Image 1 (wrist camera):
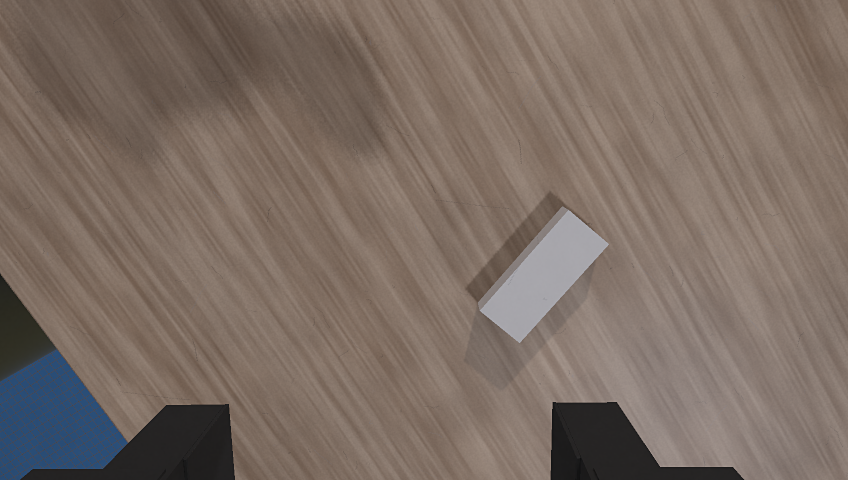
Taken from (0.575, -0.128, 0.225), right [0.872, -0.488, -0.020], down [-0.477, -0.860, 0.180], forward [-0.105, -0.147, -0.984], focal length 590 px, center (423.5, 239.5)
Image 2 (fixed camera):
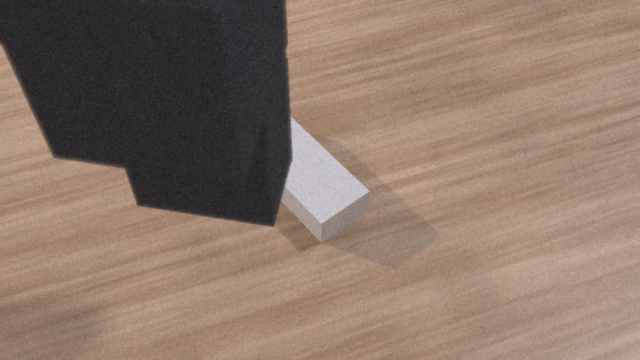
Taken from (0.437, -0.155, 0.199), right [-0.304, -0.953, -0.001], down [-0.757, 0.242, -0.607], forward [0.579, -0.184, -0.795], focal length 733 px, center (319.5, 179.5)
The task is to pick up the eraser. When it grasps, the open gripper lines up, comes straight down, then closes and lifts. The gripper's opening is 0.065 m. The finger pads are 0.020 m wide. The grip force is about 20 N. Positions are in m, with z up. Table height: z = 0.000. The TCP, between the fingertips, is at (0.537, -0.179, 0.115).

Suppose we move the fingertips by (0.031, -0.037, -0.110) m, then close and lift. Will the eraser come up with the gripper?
No

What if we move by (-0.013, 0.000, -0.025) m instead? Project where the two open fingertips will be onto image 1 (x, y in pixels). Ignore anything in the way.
(223, 418) and (484, 416)

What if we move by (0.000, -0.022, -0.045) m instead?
(327, 427) and (556, 426)

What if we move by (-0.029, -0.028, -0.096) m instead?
(294, 408) and (467, 407)

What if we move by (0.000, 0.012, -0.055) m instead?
(273, 315) and (495, 313)

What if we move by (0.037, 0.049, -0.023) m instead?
(289, 143) and (580, 138)

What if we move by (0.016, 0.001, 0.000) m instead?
(296, 408) and (620, 406)

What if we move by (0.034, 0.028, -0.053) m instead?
(345, 213) and (579, 210)
